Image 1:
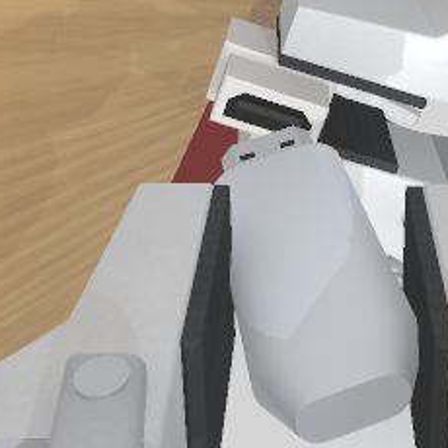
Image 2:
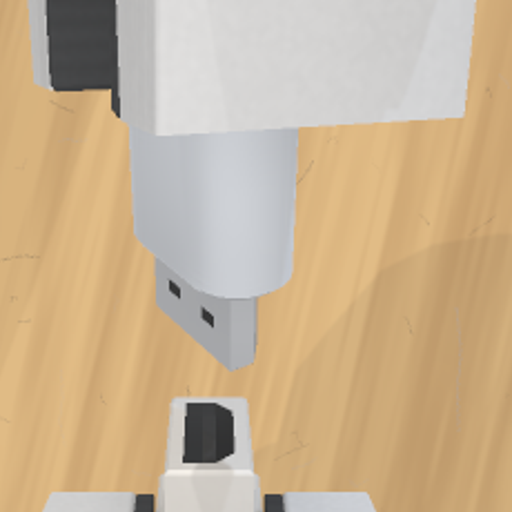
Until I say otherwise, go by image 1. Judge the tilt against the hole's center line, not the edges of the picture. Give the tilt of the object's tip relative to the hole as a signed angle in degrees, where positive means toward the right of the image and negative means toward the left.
-14°
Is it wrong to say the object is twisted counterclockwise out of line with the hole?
No
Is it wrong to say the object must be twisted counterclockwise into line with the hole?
Yes
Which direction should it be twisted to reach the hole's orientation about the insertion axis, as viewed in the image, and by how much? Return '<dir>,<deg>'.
clockwise,33
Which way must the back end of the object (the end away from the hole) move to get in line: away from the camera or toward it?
Toward it
